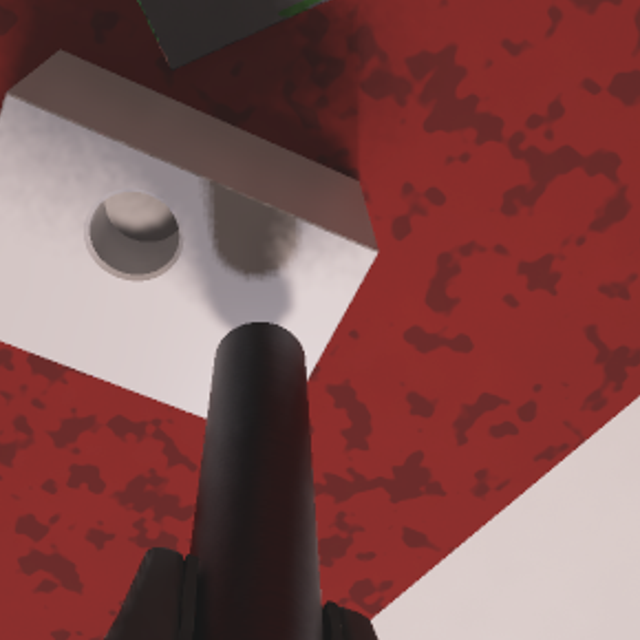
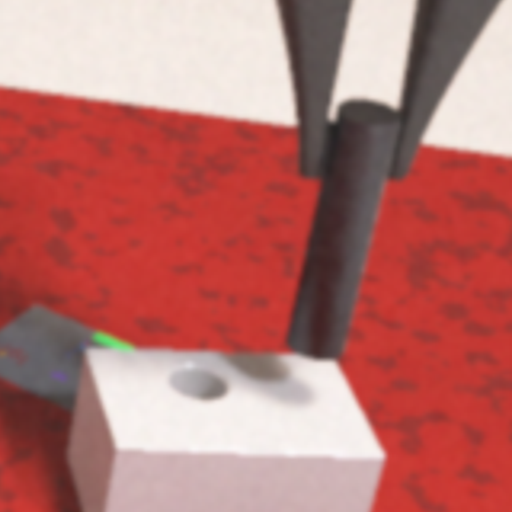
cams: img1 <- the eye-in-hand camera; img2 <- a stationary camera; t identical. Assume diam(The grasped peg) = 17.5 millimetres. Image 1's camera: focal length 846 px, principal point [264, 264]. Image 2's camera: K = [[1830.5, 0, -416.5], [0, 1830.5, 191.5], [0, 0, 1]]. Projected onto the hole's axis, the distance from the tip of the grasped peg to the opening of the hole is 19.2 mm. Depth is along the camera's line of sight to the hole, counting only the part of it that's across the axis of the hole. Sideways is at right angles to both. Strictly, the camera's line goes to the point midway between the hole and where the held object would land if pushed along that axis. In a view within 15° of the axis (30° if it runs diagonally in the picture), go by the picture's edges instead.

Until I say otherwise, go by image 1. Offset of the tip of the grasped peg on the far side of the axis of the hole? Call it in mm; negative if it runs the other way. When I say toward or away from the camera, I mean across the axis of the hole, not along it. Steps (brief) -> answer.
Image 1: tip at [260, 362], hole at [133, 235]
Image 2: tip at [314, 345], hole at [198, 382]
Let g be the gap along the axis, d the offset away from image 1's camera, and s the offset to the right in image 1
s ≈ 29.0 mm
In image 1 it looks 13.8 mm out along the axis: 0.41 g + 0.89 d - 0.18 s = 13.8
In image 2 it looks 18.6 mm out along the axis: 0.83 g - 0.47 d + 0.29 s = 18.6
Solving: g = 19.3 mm, d = 12.5 mm
So: 12.5

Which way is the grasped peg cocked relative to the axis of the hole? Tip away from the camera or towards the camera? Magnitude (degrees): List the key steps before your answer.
Tip at [260, 362]
50 mm back along its center line: [254, 549]
If it were straight, that would be at [254, 550]
The difference has a component of 1.4 px towards the camera
At about 5.65 px/mm, that's 1.4 / 5.65 = 0.2 mm
Its rear end leans asin(0.2 / 50) = 0° that way
So: 0°

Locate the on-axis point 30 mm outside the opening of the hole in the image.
[107, 303]

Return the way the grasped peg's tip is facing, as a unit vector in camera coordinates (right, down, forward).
[0.01, -0.41, 0.91]

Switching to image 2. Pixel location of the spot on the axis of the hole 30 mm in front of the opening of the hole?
[214, 303]

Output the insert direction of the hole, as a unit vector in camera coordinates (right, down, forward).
[0.00, 0.87, 0.50]

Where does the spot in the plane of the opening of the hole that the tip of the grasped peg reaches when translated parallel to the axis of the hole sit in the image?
[302, 396]

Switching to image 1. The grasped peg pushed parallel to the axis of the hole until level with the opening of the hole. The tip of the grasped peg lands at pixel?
[261, 315]
